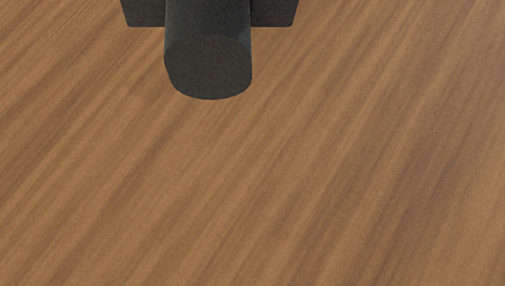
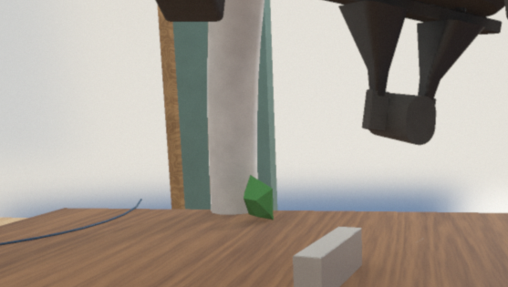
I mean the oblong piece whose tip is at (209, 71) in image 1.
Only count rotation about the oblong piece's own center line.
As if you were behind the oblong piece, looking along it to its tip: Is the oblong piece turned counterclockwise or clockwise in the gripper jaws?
clockwise

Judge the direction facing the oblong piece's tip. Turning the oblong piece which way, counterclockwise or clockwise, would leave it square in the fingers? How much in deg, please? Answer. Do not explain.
6 degrees clockwise

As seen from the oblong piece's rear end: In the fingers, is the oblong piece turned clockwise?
yes

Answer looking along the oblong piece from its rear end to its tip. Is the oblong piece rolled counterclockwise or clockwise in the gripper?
clockwise
